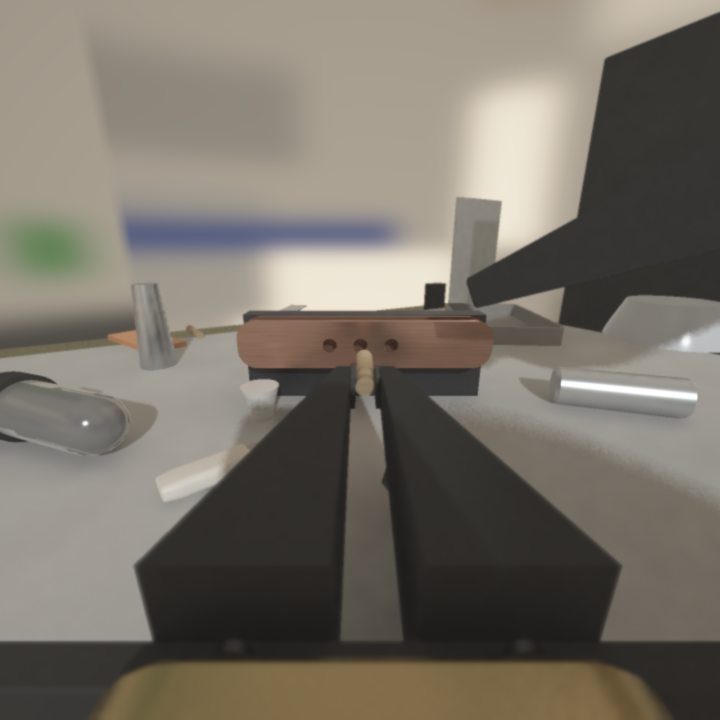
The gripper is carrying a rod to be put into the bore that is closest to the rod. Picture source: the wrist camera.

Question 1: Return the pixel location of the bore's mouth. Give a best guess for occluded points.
[360, 345]
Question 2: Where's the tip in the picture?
[364, 357]
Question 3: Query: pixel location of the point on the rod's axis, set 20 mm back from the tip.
[364, 370]
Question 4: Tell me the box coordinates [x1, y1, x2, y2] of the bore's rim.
[353, 338, 367, 352]
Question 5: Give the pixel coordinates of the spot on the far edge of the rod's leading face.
[364, 364]
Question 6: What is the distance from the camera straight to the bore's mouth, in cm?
21.0 cm
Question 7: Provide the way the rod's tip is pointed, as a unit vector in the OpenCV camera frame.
[0.00, -0.31, 0.95]
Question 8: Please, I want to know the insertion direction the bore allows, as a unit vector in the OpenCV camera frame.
[0.00, -0.31, 0.95]
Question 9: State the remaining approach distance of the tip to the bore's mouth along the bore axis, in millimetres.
29.0 mm
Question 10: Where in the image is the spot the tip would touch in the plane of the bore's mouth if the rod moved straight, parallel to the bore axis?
[363, 342]
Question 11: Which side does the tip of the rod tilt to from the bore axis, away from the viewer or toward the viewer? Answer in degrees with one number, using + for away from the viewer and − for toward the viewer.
0
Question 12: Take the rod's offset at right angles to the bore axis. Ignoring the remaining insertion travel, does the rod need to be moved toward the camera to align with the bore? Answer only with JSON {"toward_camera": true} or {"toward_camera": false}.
{"toward_camera": false}
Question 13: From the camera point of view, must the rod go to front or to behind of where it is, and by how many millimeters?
To behind, 1.9 mm
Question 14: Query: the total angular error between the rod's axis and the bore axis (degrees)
0
